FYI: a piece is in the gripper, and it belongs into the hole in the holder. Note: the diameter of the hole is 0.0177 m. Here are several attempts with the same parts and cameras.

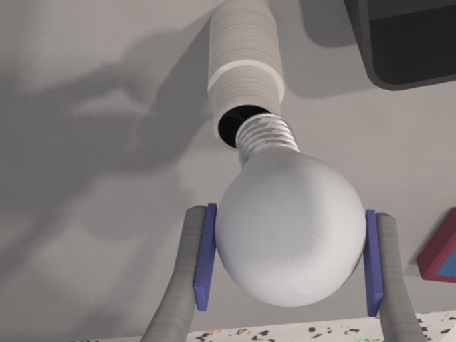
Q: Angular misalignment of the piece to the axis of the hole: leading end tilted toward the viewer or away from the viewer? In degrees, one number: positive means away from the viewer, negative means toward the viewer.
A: 6
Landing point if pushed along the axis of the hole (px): [263, 122]
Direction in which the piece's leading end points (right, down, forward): [-0.23, -0.58, 0.78]

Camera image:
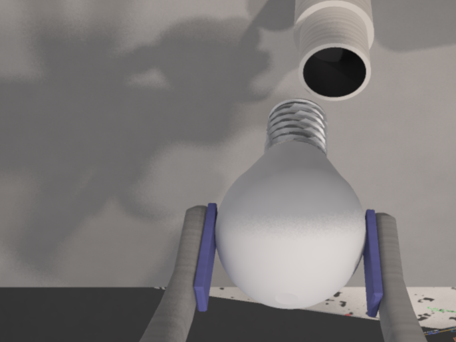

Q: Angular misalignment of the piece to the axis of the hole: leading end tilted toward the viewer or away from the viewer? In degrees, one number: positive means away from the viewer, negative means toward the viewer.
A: -1
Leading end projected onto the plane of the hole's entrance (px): [298, 98]
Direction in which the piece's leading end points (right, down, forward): [0.03, -0.73, 0.68]

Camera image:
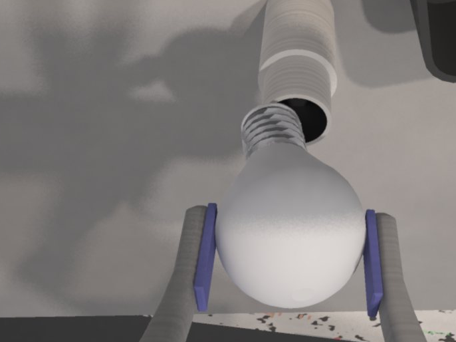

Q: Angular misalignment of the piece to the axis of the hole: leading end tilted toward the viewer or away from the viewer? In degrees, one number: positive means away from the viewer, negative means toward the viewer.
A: 2
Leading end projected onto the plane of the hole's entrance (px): [270, 120]
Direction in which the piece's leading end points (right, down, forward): [-0.18, -0.68, 0.71]

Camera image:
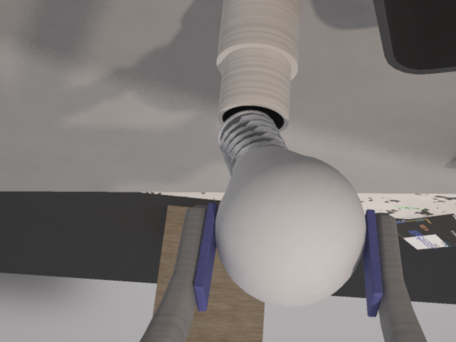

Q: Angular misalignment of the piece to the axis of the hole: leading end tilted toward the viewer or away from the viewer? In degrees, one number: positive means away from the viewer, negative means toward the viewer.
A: 27
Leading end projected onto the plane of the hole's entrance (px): [247, 119]
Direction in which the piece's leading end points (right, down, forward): [-0.36, -0.61, 0.71]

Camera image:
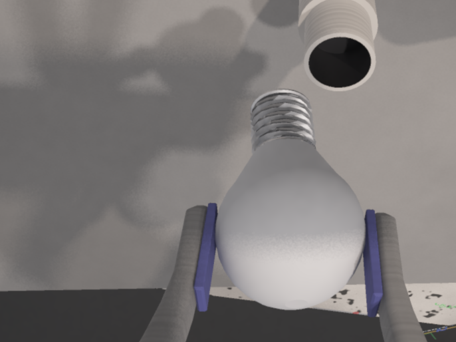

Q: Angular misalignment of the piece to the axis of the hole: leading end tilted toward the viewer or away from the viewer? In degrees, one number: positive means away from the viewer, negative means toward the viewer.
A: -9
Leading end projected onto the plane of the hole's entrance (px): [282, 78]
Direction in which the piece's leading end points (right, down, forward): [-0.09, -0.81, 0.57]

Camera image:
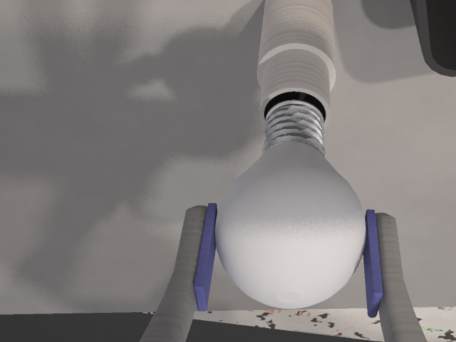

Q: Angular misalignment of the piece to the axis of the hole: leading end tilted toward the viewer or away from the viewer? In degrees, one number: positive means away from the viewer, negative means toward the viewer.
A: 0
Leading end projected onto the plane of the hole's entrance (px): [294, 115]
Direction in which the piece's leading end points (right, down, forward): [0.01, -0.71, 0.71]

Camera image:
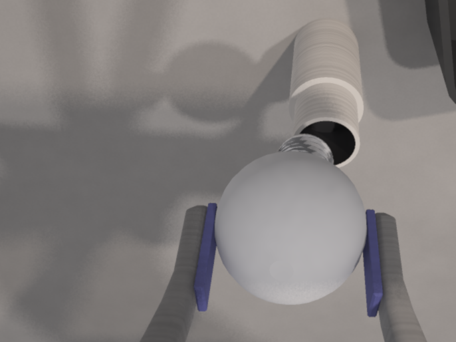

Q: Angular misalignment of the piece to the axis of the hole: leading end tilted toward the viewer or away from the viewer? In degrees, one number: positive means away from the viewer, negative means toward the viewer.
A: 16
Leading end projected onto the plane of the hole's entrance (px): [305, 147]
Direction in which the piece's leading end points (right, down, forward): [0.08, -0.40, 0.91]

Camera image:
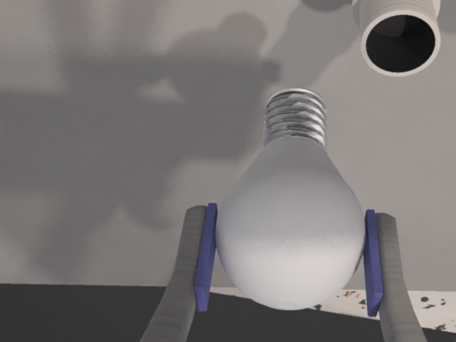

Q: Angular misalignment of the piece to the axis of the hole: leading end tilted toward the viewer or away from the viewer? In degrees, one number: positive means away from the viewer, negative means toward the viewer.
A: -11
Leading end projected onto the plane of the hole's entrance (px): [297, 93]
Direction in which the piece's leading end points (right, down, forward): [0.02, -0.83, 0.56]
